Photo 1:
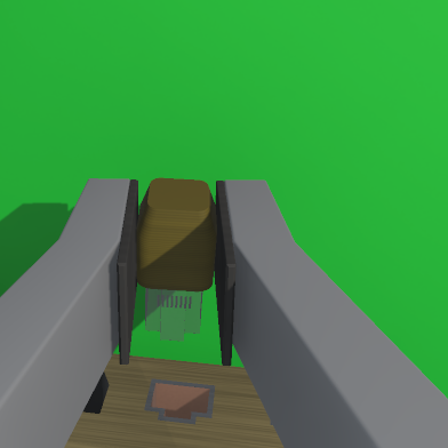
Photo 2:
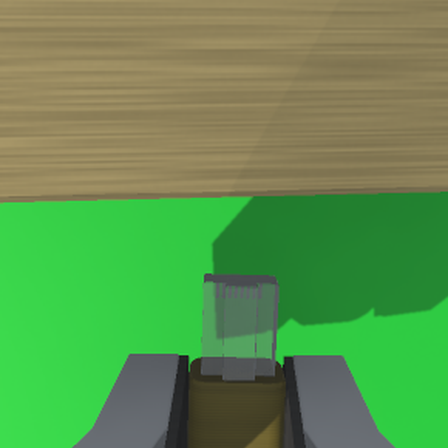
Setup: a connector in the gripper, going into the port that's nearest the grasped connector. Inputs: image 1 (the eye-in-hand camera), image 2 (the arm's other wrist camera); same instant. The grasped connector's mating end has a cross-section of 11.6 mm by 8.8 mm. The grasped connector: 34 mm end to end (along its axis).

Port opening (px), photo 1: (180, 397)
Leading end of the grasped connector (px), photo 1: (173, 320)
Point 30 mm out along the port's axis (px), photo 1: (182, 280)
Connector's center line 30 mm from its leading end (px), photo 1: (178, 209)
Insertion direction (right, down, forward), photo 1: [-0.01, 0.95, 0.30]
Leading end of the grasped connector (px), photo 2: (240, 278)
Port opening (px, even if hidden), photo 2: (229, 165)
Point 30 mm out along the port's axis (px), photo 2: (227, 347)
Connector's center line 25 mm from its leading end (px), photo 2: (234, 427)
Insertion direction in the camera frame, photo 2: [0.01, -0.92, -0.38]
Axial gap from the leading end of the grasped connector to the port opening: 18.7 mm
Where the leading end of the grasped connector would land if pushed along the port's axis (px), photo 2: (242, 162)
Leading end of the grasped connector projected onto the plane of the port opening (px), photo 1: (172, 391)
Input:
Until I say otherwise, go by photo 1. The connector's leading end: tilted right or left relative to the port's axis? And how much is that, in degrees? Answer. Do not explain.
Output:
Left, 1°
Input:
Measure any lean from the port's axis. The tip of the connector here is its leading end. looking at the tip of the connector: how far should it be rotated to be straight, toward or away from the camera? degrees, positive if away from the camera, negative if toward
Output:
-11°
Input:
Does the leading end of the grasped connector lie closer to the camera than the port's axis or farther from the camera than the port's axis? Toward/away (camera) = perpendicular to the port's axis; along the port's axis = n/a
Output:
Farther
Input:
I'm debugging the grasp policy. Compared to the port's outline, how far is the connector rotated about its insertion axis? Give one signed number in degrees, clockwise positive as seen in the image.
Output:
-5°
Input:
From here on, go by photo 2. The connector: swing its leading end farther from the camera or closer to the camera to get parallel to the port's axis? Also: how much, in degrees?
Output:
Closer, 11°
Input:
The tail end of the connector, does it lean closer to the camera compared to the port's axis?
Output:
Yes
